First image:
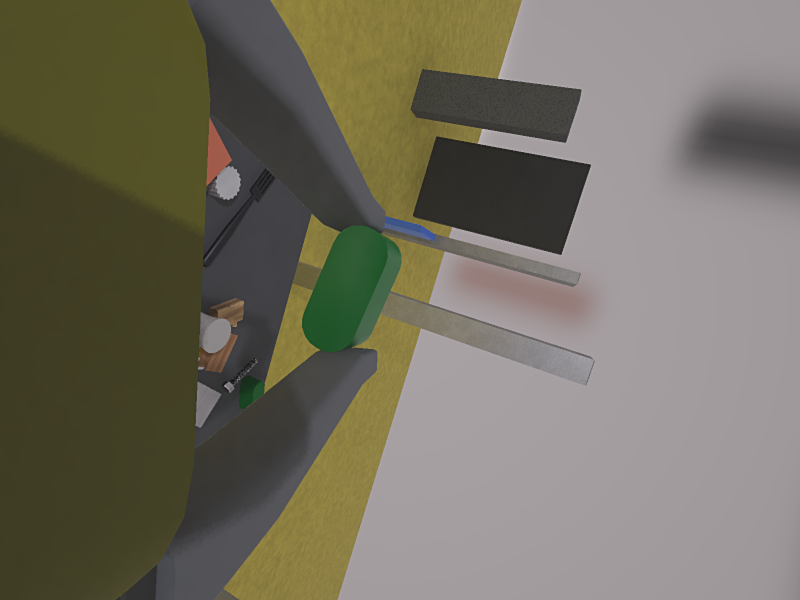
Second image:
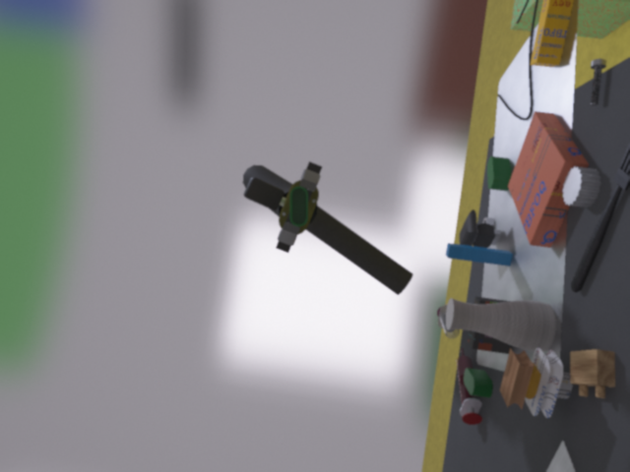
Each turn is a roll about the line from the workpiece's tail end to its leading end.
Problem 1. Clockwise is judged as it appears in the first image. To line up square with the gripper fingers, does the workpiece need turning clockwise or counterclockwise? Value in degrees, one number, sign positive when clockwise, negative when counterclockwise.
-21.2
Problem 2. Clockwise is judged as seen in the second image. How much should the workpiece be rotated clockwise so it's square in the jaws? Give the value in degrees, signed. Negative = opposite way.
21.2
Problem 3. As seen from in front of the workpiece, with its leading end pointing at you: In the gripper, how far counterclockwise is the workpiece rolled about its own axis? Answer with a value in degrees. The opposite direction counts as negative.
21.2
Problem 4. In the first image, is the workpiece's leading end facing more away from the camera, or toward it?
away
